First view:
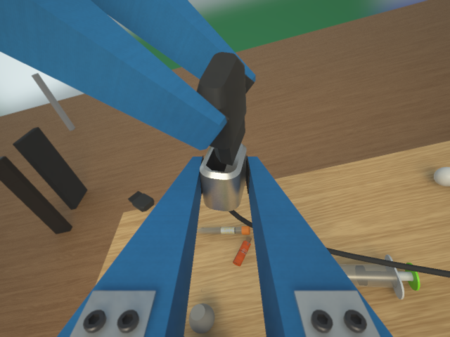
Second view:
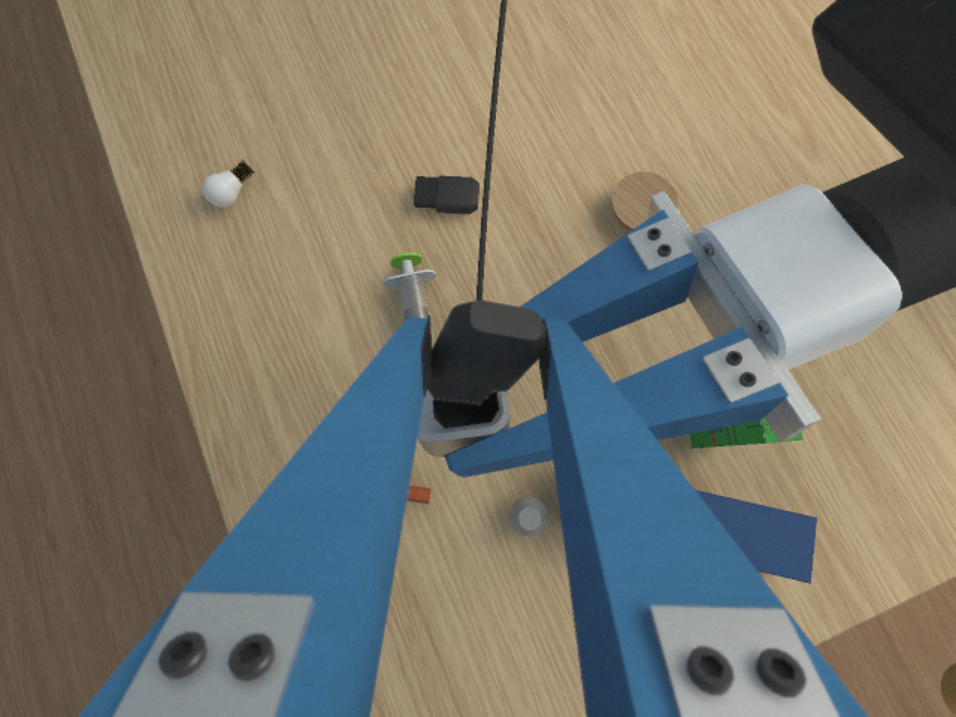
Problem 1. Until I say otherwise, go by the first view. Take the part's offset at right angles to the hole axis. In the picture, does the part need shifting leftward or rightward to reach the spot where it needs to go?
It needs shifting leftward.
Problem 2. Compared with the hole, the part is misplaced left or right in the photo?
Right
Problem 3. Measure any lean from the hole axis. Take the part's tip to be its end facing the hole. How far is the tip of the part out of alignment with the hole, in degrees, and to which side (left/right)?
5 degrees, right
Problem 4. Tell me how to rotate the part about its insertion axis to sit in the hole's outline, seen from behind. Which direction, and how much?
Counterclockwise, 8 degrees
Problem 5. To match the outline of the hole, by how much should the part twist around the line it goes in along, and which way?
Anticlockwise, 8°.
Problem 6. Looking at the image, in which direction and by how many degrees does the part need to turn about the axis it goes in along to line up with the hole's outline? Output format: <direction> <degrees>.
counterclockwise 8
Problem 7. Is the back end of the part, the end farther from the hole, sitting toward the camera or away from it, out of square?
Toward the camera
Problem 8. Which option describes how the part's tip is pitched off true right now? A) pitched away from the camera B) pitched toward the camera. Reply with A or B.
A
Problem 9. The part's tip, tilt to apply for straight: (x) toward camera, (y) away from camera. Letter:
x
